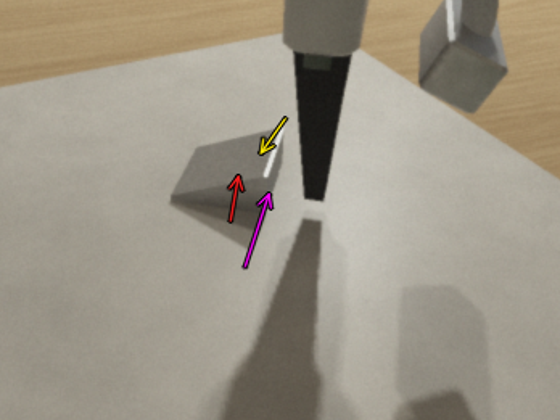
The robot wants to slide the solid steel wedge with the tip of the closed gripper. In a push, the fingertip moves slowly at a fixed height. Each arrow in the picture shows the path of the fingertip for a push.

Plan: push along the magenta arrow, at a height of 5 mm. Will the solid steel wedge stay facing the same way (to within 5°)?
No
